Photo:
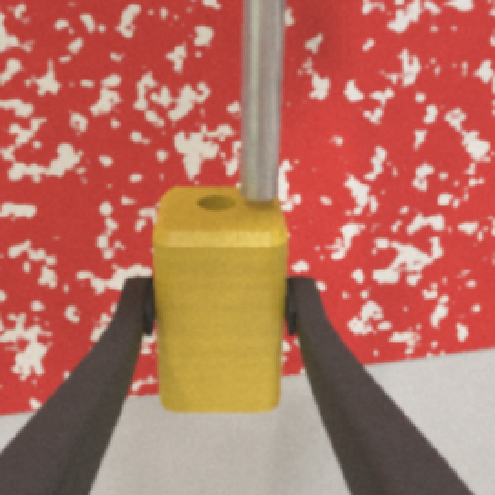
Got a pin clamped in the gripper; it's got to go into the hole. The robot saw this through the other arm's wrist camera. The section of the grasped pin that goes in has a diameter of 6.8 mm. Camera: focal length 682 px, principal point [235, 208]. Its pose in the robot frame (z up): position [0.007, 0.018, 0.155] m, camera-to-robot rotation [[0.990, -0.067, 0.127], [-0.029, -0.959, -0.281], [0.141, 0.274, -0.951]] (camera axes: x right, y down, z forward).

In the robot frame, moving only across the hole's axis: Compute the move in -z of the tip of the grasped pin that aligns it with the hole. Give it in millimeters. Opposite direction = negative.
2.3
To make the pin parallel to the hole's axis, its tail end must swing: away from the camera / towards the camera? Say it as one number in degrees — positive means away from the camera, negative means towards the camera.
0.0
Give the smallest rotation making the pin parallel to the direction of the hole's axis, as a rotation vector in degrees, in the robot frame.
[0, 0, 0]
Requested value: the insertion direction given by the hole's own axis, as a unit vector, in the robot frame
[-0.02, -0.99, -0.13]
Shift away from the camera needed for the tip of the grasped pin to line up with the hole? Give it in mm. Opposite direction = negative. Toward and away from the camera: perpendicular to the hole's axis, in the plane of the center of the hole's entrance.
1.2
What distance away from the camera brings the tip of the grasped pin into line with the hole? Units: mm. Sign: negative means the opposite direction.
1.2
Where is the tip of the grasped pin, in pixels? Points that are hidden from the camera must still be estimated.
[259, 193]
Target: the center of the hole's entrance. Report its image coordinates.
[216, 202]
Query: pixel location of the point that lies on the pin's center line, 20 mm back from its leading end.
[262, 81]
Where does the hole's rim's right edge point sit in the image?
[235, 203]
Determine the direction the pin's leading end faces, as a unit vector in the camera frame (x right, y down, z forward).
[-0.01, 0.92, 0.40]
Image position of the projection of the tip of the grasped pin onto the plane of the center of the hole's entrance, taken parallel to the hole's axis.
[258, 206]
